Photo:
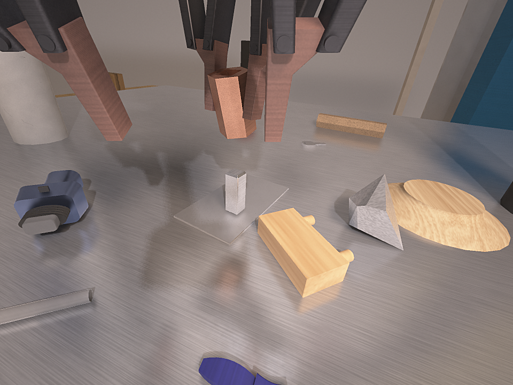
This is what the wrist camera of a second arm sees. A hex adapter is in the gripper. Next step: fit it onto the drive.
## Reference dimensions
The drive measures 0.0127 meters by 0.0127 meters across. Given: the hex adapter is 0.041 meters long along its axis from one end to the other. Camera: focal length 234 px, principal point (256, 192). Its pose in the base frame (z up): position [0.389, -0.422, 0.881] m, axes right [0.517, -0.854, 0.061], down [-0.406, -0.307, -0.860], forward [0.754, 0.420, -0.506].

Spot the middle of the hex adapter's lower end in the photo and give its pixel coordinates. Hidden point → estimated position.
(238, 130)
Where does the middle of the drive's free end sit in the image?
(235, 171)
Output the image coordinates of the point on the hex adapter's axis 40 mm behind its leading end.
(228, 73)
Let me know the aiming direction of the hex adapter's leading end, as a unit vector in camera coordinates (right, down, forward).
[0.10, 0.75, 0.65]
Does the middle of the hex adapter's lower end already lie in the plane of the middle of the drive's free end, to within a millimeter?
no
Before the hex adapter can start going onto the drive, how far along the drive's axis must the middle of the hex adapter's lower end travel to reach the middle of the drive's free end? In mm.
31.2 mm
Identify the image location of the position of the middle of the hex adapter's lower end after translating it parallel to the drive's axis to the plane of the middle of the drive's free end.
(237, 168)
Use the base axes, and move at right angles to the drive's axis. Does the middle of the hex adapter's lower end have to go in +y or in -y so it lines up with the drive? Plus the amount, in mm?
-y, 2.9 mm
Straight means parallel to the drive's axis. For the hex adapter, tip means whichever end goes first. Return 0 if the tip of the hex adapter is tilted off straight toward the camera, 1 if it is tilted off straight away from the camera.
1
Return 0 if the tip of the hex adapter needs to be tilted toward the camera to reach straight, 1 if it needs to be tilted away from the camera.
0
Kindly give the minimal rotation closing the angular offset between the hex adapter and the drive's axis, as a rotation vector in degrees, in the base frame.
[3, 14, 0]
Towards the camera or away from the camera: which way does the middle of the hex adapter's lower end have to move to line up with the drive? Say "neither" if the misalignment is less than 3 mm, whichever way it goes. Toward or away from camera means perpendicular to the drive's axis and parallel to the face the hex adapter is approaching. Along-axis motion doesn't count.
towards
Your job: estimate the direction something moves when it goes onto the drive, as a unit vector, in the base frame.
[0.00, 0.00, -1.00]
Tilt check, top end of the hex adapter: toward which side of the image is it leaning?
Left
